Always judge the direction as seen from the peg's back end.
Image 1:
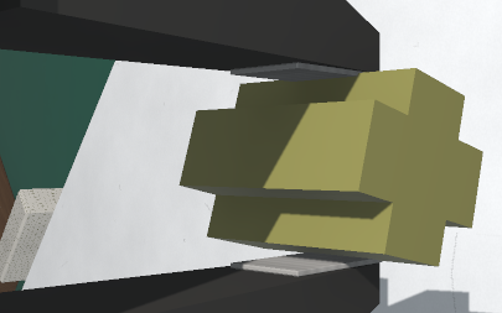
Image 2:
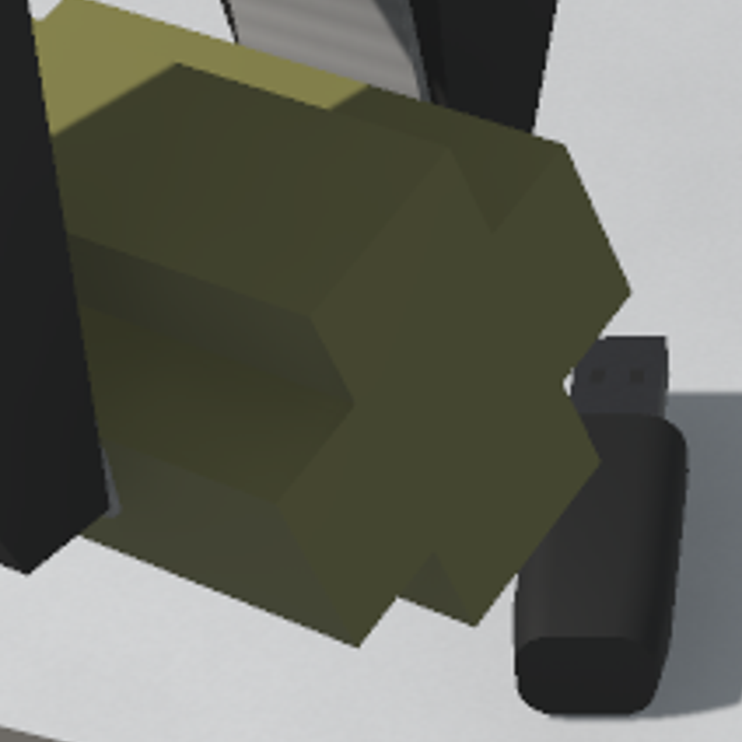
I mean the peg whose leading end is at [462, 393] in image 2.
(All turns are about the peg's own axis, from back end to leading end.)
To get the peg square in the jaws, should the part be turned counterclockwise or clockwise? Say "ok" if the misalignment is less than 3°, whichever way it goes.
counterclockwise
